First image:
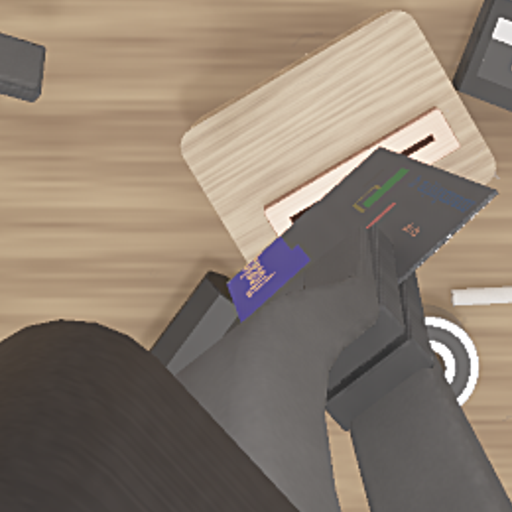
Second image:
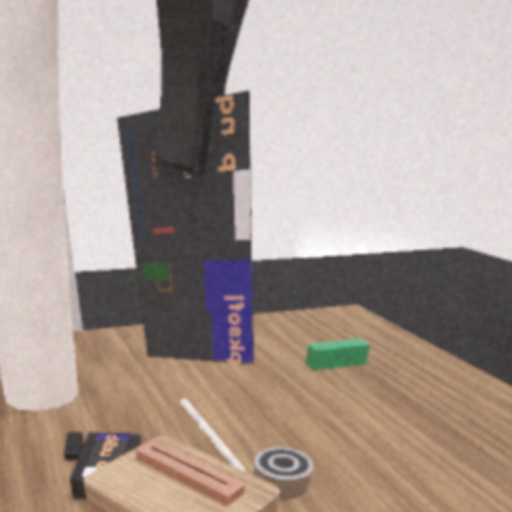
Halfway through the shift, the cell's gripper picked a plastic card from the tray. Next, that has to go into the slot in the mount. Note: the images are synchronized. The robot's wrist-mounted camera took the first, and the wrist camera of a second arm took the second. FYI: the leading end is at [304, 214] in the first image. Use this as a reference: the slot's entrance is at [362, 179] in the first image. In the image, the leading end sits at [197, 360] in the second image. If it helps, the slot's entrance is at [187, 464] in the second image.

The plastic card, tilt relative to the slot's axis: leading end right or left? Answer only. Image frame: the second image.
right
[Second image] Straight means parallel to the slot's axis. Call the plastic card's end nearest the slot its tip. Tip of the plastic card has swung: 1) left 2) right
2
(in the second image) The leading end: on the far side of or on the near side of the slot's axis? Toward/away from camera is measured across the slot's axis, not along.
near side
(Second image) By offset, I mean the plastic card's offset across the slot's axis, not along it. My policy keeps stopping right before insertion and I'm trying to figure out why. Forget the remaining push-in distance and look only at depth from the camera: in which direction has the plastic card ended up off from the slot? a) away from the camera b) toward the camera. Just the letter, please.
b
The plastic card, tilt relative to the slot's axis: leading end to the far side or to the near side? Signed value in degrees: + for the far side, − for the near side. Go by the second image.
-7
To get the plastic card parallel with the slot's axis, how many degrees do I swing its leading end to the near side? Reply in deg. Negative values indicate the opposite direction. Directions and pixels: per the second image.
-7
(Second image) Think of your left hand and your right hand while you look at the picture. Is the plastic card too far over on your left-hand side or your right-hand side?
It's too far over on the right-hand side.
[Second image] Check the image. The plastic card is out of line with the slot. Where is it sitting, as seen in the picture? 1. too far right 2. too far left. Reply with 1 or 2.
1
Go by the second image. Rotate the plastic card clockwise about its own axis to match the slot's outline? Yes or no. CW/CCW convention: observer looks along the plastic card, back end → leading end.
yes
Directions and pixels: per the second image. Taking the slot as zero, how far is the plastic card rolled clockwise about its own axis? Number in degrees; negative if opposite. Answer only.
-10
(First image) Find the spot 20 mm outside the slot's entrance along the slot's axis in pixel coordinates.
[366, 190]
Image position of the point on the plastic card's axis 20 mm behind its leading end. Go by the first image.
[318, 228]
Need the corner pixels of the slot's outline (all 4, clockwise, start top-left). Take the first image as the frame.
[288, 217], [431, 133], [435, 140], [292, 224]
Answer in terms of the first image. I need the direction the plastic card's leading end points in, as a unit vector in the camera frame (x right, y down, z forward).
[-0.18, -0.03, 0.98]
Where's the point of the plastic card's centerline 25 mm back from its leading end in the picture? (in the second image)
[192, 298]
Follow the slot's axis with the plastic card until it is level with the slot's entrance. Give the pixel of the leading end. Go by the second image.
[195, 485]
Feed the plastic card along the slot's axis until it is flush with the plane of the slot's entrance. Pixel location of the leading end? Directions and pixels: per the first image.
[301, 172]
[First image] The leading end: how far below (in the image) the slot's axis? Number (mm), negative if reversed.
-2
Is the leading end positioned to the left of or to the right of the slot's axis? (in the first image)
left
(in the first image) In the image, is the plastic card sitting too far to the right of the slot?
No
